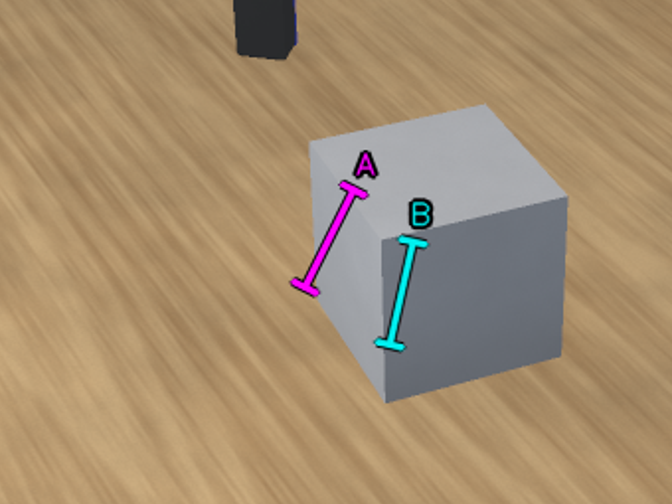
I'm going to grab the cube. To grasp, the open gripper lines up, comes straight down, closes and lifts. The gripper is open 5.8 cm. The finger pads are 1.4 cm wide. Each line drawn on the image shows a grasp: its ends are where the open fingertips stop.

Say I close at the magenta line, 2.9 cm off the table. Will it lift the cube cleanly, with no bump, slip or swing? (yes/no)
no
